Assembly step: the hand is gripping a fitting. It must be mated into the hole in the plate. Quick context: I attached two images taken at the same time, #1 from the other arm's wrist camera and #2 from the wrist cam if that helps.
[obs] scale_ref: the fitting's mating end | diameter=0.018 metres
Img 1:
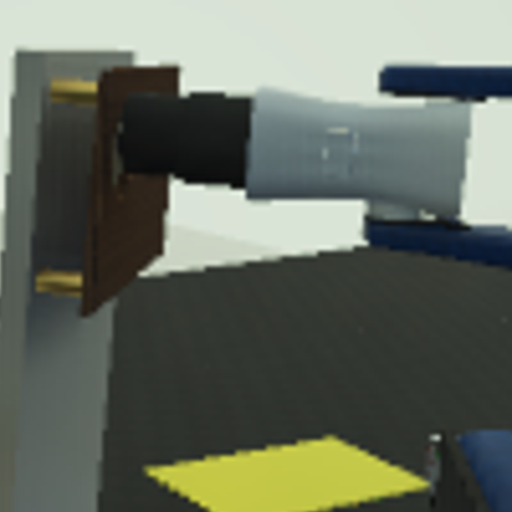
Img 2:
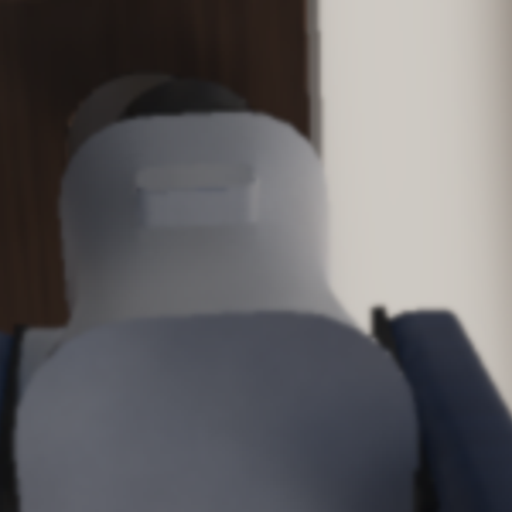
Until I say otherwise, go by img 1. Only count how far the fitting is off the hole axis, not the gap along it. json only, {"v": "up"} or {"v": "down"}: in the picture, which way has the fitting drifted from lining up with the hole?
{"v": "up"}
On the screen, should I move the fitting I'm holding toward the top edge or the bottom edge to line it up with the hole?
bottom
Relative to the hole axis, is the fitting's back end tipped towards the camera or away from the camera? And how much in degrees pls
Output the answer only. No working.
Towards, 1 deg
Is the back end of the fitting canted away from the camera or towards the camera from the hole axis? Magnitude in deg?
Towards, 1 deg
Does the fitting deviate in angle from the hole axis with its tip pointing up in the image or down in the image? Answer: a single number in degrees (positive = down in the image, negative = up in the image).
1
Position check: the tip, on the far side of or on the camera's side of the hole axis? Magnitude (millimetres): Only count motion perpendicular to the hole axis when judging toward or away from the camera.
Camera's side, 0.4 mm
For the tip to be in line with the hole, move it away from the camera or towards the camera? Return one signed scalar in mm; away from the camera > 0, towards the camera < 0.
0.4
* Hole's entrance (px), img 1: (123, 152)
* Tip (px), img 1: (128, 132)
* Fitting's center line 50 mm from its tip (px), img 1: (359, 151)
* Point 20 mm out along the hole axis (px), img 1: (213, 162)
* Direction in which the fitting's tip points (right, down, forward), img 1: [-0.96, -0.11, 0.25]
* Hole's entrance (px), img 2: (147, 153)
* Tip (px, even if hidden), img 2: (187, 153)
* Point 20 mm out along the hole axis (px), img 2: (143, 219)
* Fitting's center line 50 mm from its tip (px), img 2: (205, 351)
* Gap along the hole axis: 0.7 mm
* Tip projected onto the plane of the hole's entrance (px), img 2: (187, 151)
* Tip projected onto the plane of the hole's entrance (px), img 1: (125, 132)
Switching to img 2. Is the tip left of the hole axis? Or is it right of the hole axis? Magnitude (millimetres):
Right, 4.5 mm
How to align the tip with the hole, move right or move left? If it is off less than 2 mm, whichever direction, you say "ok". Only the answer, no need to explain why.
Left
